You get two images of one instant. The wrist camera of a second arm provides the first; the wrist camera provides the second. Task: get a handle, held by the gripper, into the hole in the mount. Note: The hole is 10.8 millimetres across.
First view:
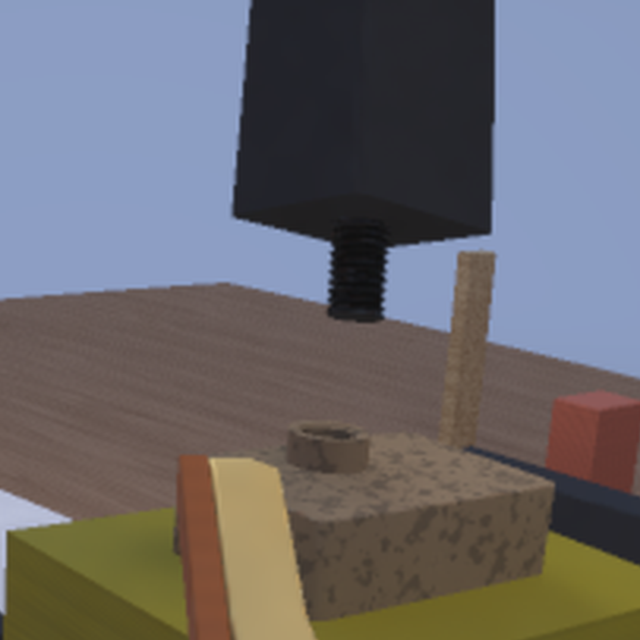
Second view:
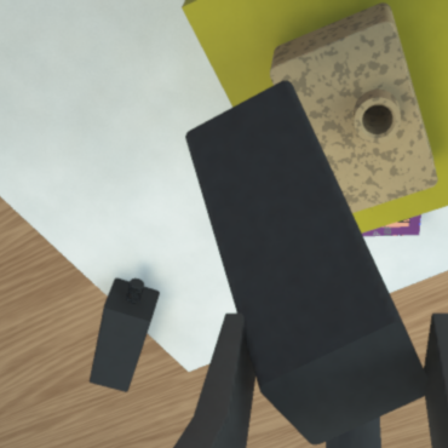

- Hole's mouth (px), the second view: x=377, y=121
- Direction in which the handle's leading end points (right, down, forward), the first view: [-0.08, 1.00, 0.01]
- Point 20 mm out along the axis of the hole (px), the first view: x=338, y=330
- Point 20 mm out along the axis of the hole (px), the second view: x=380, y=149
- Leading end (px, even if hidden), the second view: x=249, y=123
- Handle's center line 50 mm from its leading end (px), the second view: x=290, y=229

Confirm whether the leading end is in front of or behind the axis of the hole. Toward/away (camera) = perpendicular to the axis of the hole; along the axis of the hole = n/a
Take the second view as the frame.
In front

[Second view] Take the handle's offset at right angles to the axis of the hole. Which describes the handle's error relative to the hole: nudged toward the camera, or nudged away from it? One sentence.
It's nudged toward the camera.

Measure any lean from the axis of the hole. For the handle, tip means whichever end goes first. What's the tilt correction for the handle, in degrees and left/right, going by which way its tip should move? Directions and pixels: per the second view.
17° right

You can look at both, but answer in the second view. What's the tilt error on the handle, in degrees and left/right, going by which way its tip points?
17° left

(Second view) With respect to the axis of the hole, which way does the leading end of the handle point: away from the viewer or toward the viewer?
Toward
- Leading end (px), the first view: x=355, y=318
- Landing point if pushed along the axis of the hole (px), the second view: x=258, y=82
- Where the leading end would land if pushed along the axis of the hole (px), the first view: x=338, y=489
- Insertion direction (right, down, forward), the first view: [-0.05, 0.95, 0.31]
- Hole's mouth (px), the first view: x=329, y=430
